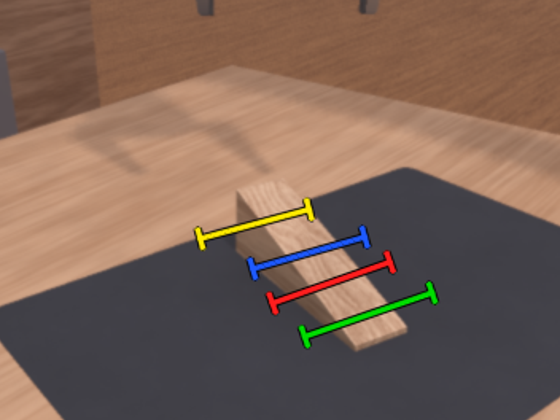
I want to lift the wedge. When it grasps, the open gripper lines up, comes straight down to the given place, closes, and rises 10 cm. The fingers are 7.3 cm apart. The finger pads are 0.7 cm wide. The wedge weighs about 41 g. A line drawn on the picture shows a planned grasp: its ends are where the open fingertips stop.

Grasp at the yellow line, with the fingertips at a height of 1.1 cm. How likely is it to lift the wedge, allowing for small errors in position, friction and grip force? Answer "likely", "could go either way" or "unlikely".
unlikely
